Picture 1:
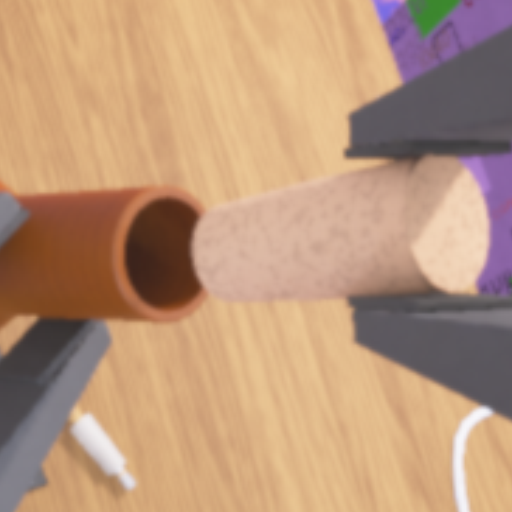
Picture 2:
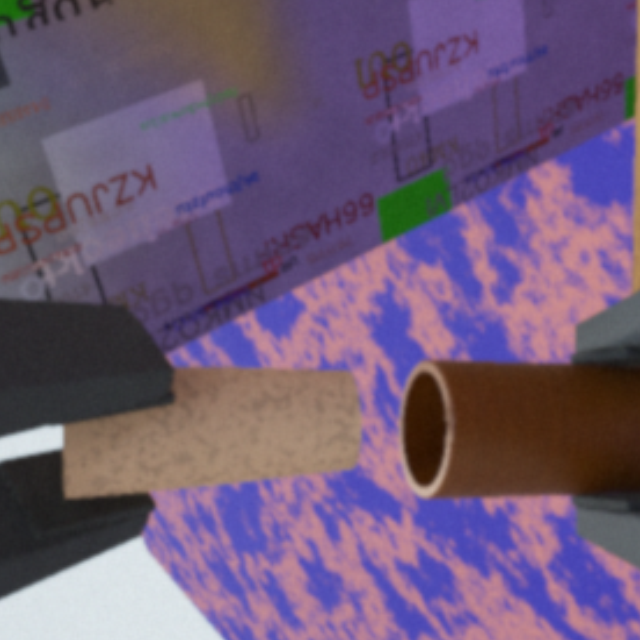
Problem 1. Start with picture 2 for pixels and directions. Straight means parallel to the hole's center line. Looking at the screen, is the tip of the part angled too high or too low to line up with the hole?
Too high

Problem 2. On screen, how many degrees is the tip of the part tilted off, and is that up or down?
3°, up

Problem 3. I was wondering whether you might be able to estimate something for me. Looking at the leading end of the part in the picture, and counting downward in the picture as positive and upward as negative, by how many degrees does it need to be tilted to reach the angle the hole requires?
+3°

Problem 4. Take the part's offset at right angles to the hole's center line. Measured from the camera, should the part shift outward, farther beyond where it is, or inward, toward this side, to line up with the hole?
Inward

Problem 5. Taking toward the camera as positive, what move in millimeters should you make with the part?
2 mm

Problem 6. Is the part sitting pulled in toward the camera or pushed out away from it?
Pushed out away from the camera, 2 mm.

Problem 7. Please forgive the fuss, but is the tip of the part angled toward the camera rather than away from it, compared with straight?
Yes

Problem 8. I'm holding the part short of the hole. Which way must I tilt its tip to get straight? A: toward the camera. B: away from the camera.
B

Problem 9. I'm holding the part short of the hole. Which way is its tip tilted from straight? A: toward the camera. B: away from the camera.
A

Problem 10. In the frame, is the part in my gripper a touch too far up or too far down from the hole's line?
up

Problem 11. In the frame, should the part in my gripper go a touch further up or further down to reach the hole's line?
down

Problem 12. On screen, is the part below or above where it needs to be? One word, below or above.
above
